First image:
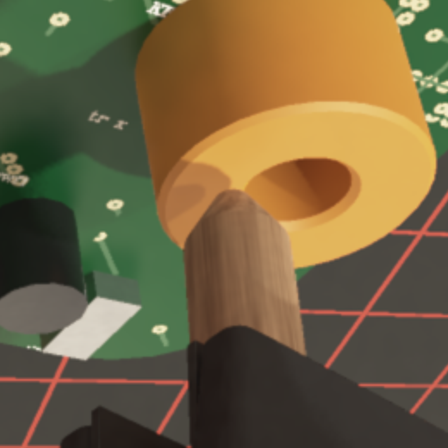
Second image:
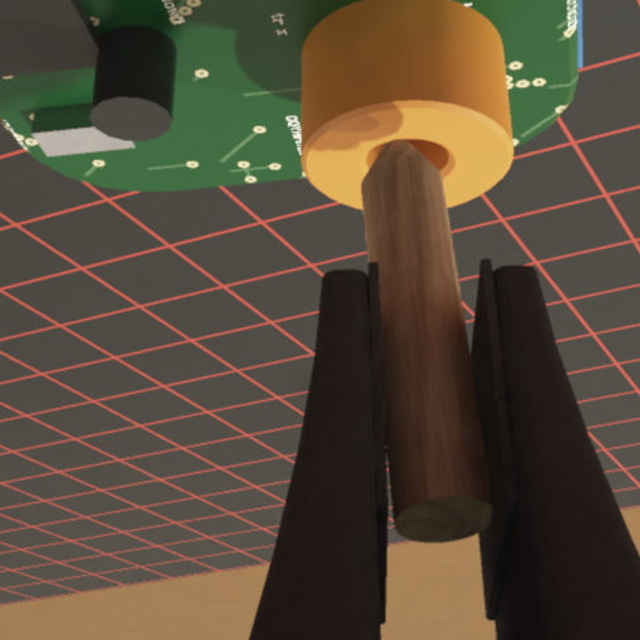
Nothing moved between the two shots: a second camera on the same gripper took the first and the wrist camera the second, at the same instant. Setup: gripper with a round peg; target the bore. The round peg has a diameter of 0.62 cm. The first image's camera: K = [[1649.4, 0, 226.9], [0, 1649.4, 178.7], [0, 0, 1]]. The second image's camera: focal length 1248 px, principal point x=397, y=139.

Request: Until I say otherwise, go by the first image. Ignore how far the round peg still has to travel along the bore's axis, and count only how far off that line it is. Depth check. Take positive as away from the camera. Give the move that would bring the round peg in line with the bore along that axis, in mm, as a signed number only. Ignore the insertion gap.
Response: +3

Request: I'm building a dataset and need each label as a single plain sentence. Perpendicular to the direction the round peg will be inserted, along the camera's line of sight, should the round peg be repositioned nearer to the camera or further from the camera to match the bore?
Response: It should be repositioned further from the camera.

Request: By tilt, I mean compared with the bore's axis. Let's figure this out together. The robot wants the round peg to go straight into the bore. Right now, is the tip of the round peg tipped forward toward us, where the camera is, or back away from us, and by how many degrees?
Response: Back away from us, 10 degrees.

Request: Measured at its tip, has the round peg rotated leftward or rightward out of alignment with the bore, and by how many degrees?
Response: Rightward, 4°

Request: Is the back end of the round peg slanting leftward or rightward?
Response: It slants leftward.
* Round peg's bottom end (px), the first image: x=232, y=202
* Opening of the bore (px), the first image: x=298, y=195
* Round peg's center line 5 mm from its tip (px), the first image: x=238, y=266
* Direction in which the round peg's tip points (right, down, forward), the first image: [-0.07, -0.71, 0.70]
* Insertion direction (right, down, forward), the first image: [-0.16, -0.80, 0.57]
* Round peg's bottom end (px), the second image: x=397, y=148
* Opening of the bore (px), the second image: x=407, y=164
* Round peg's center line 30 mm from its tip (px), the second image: x=444, y=515
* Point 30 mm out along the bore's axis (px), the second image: x=426, y=541
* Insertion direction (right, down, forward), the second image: [-0.04, -0.84, 0.54]
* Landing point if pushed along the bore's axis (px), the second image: x=396, y=130
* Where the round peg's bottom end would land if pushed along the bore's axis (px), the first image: x=227, y=178

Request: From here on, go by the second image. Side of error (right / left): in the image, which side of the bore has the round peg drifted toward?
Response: Left

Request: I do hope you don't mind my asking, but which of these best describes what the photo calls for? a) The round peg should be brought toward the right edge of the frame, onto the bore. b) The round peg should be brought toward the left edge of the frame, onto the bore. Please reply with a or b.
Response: a

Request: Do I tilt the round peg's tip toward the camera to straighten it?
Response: Yes.
